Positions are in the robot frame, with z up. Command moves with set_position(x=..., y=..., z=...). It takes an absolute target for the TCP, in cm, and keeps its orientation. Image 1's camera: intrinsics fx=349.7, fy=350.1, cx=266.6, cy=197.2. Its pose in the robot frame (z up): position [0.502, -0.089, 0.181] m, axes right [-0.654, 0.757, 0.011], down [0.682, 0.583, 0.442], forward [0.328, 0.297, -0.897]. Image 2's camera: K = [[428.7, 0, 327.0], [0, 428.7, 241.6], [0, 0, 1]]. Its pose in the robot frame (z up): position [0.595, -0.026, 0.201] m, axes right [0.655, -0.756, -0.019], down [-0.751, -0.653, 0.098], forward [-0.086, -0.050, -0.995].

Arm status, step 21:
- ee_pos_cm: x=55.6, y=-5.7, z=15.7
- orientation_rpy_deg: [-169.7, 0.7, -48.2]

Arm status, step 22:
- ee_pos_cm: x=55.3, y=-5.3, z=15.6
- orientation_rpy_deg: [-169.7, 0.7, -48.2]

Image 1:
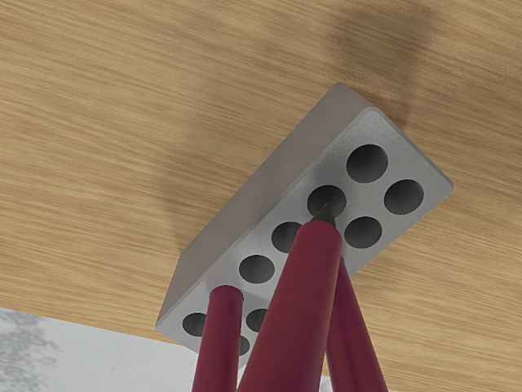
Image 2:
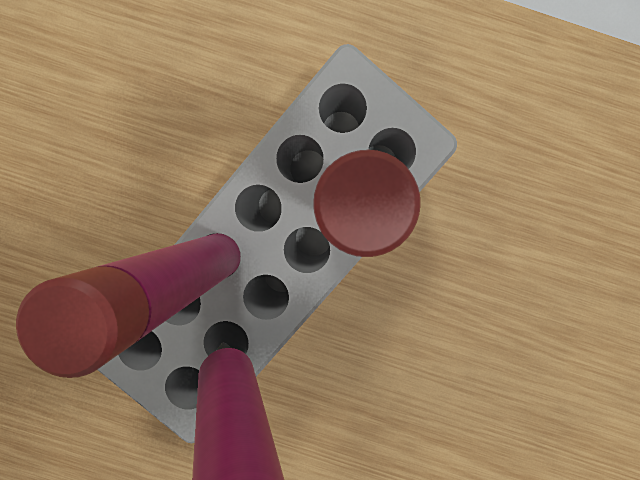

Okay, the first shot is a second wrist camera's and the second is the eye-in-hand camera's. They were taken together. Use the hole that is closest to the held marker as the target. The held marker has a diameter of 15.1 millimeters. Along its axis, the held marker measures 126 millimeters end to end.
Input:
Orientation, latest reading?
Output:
[-169.7, 0.7, -48.2]

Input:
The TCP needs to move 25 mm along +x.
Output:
set_position(x=57.8, y=-5.3, z=15.6)
